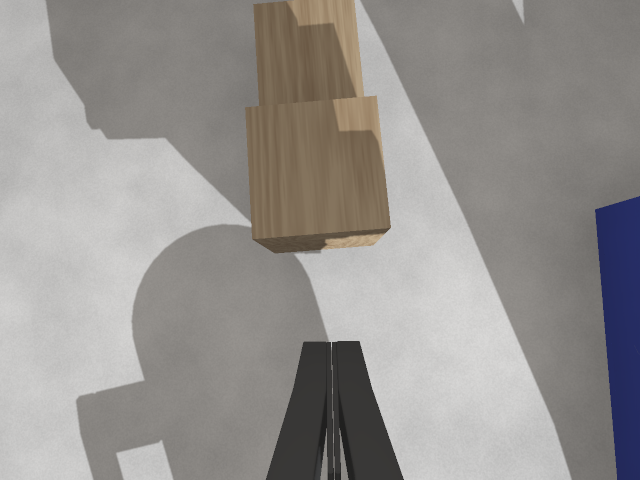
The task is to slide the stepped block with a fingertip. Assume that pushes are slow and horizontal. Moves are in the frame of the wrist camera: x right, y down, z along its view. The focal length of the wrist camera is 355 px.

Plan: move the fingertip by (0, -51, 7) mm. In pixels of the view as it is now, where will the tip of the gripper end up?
(330, 203)

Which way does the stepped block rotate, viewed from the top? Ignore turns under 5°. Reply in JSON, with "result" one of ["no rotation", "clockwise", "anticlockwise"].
{"result": "no rotation"}

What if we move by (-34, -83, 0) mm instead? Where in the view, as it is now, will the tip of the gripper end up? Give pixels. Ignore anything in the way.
(226, 100)
